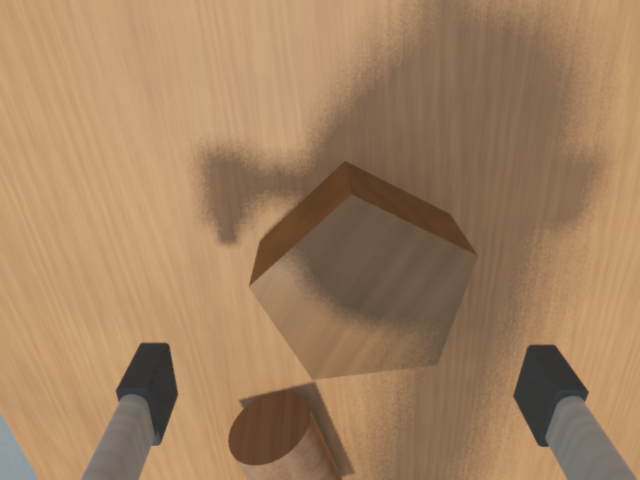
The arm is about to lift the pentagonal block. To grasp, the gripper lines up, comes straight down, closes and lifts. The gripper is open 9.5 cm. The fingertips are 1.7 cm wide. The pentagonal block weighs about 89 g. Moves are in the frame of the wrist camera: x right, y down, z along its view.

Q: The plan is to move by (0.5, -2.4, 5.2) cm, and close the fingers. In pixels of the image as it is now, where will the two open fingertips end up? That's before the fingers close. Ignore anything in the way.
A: (232, 269) and (474, 271)

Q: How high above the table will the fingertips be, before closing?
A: 1.8 cm

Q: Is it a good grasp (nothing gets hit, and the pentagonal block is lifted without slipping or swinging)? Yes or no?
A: Yes
